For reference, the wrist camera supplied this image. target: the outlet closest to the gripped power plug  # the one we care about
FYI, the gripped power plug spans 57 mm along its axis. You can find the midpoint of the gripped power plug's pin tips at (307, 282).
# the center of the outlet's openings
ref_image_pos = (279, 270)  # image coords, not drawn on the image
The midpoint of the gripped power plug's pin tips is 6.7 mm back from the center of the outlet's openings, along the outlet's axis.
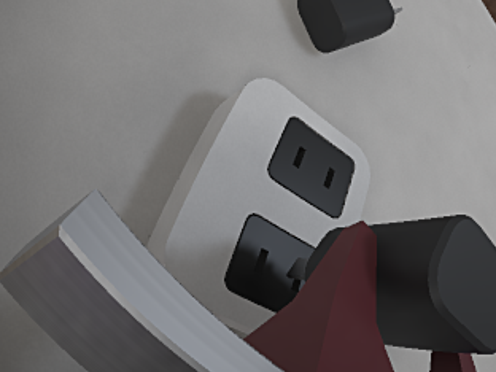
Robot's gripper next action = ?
Tilt the gripped power plug's rear end 4.5° up in the image, pivoting on its tip. Turn it 16.7° counterclockwise, as seen from its rear end. Move the gripped power plug 3.8 mm up in the image and 4.7 mm toward the camera. Then slide it straight in.
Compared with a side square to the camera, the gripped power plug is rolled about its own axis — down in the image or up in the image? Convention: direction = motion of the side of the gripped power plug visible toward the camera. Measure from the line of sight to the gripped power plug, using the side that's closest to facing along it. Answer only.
Up
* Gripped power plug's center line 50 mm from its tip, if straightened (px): (448, 270)
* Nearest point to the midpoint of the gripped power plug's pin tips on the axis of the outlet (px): (292, 269)
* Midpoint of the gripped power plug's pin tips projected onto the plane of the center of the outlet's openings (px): (295, 283)
